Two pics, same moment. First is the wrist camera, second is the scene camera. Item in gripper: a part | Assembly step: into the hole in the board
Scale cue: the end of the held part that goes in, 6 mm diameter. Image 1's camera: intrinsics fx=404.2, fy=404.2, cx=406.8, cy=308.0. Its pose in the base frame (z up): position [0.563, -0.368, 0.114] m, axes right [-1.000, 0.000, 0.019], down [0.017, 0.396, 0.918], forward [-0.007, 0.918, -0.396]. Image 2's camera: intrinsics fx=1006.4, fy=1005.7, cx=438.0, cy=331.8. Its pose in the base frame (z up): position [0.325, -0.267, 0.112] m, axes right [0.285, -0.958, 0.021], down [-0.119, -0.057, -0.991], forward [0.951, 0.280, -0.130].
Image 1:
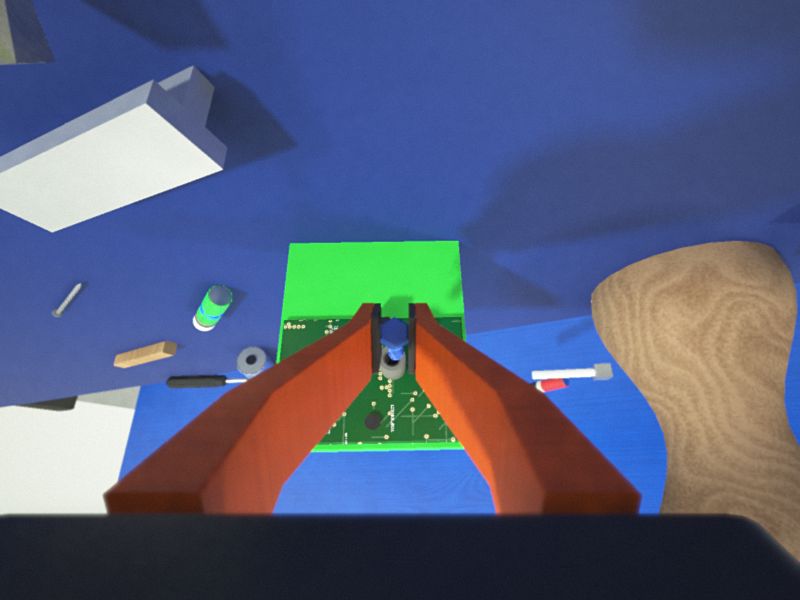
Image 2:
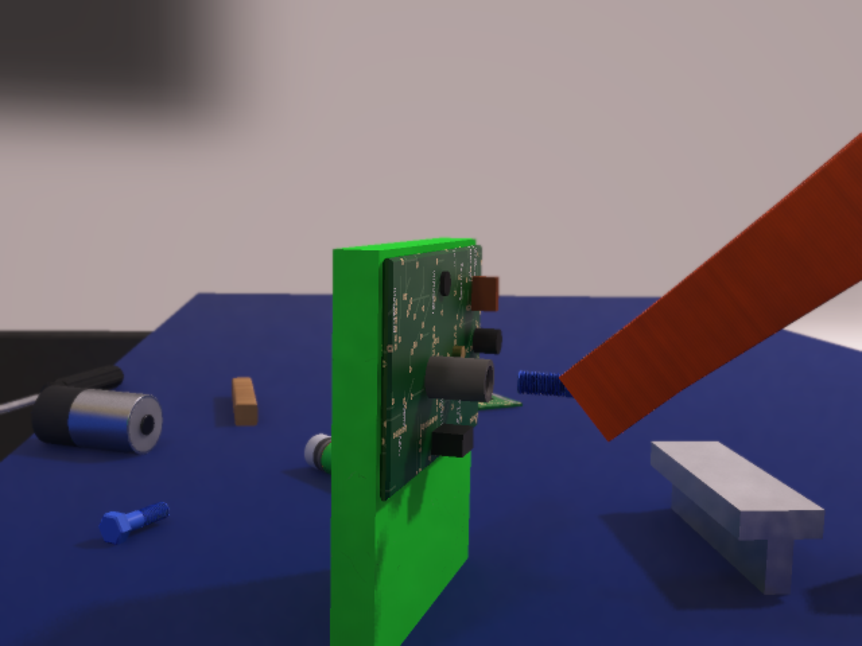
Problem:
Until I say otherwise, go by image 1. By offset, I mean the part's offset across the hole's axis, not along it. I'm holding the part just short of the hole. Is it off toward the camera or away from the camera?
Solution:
It's off toward the camera.
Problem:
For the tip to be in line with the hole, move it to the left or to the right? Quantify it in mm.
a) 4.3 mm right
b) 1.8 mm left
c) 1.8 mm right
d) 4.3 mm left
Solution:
b
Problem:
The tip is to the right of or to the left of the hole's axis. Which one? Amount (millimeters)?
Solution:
1.8 mm right
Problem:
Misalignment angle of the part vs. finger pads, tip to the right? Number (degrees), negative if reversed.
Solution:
0
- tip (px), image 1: (396, 353)
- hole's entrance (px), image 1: (392, 357)
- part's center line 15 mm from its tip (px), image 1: (395, 340)
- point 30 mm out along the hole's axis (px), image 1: (389, 332)
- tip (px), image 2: (519, 382)
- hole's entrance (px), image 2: (489, 381)
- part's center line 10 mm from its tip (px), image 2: (559, 385)
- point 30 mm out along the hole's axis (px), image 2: (609, 389)
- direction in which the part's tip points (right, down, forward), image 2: [-0.96, -0.06, 0.28]
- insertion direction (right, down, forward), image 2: [-0.96, -0.06, 0.28]
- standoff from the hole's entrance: 8.1 mm
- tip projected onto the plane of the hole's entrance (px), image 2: (487, 379)
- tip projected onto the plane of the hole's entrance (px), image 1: (396, 358)
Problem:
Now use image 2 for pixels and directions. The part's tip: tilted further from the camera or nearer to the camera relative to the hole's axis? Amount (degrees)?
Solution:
0 degrees
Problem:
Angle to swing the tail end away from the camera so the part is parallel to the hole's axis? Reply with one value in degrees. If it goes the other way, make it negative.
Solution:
0
